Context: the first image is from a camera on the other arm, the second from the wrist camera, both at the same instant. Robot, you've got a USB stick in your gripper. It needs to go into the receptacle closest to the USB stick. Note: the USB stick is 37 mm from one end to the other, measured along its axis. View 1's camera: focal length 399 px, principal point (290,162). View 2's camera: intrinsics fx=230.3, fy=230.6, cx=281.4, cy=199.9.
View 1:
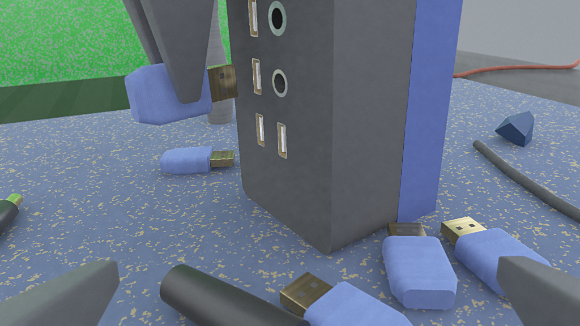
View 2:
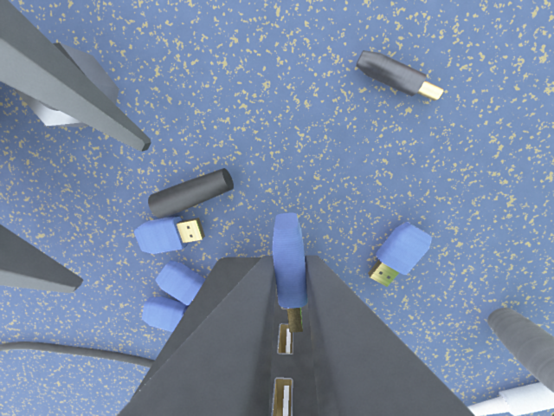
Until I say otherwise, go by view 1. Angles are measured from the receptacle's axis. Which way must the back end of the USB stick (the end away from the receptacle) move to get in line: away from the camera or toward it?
Away from the camera

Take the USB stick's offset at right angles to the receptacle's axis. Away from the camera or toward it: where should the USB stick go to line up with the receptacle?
Toward it

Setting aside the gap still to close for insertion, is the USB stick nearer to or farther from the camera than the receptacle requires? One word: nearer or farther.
farther

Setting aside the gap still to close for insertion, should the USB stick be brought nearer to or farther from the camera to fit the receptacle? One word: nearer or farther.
nearer

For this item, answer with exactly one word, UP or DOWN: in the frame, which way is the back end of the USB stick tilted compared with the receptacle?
DOWN

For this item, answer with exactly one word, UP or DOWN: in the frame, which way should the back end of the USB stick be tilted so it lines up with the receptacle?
UP
